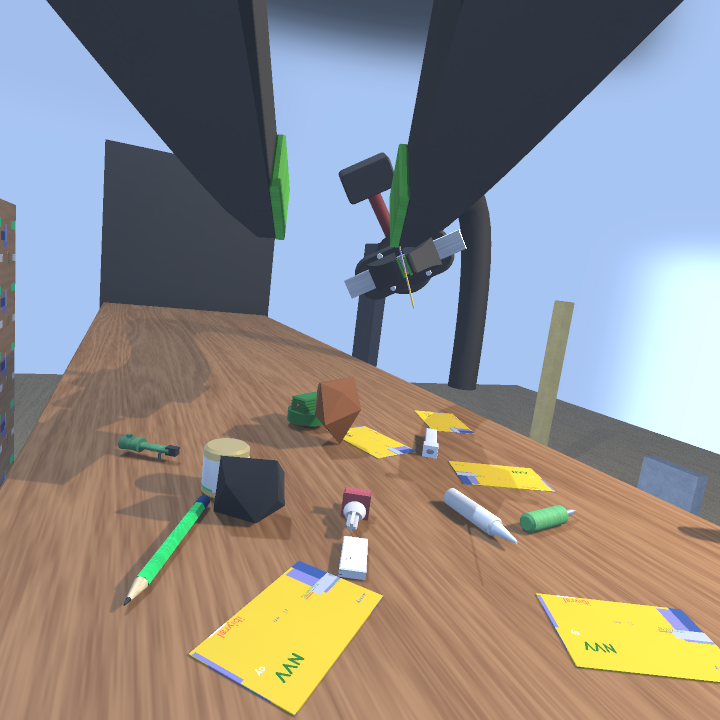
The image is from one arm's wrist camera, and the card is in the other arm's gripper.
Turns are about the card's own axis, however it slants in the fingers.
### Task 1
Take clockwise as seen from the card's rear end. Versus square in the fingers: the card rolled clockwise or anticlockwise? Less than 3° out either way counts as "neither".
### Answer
anticlockwise
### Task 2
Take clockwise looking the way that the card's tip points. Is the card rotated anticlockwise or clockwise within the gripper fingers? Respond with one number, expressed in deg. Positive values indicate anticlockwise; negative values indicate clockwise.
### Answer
9
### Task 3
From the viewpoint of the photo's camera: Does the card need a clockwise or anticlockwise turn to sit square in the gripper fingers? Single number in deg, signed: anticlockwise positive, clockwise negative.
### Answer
9
